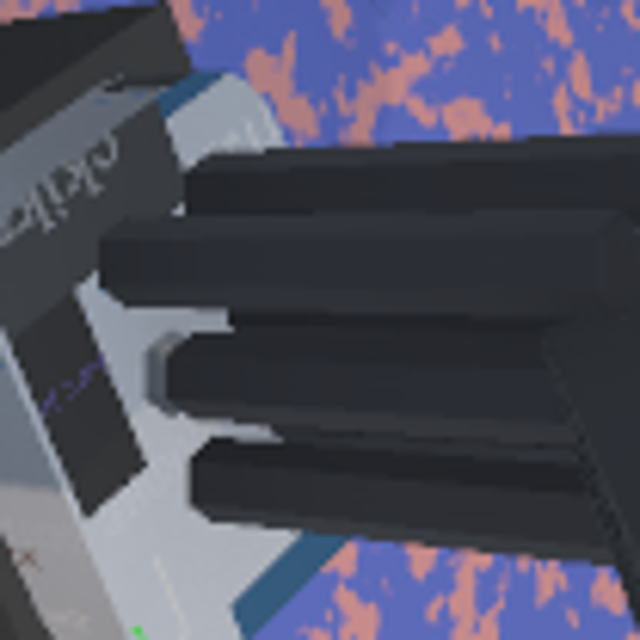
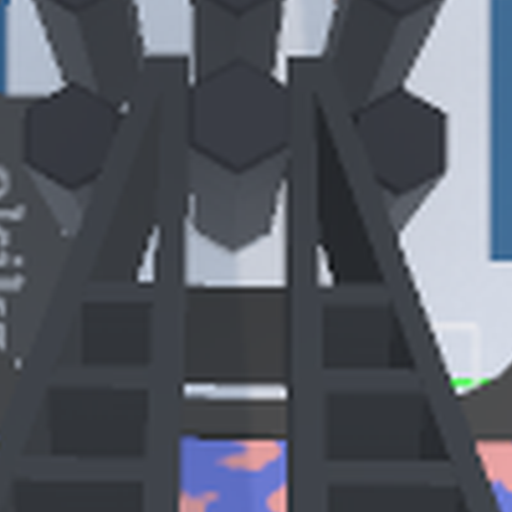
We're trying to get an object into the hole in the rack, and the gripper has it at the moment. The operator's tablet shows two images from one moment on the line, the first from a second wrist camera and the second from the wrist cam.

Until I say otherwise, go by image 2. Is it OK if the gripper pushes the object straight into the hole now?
Yes. It's lined up and straight, so slide it straight in.
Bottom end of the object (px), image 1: x=189, y=375
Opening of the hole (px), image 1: x=172, y=373
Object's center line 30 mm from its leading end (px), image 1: x=463, y=389
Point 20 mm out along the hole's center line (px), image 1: x=345, y=382
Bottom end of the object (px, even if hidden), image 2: x=232, y=208
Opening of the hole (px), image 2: x=231, y=211
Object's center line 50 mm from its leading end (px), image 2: x=237, y=135
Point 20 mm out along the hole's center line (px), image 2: x=233, y=186
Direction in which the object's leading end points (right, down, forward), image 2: [-0.02, 0.12, 0.99]
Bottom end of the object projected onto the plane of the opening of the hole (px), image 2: x=232, y=211
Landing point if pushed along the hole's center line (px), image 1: x=172, y=374
